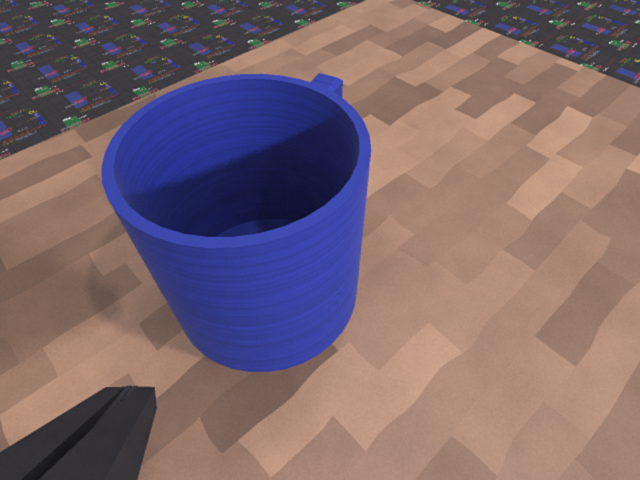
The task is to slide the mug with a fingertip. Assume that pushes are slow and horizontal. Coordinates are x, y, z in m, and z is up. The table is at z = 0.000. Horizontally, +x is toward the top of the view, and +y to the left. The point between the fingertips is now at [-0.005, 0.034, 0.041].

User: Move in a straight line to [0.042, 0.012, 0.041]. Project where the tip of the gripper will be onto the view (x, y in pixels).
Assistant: [230, 263]

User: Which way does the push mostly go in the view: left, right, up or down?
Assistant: up

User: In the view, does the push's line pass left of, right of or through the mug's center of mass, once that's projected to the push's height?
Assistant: Through it

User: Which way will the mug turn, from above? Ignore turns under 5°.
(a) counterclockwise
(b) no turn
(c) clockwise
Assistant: b
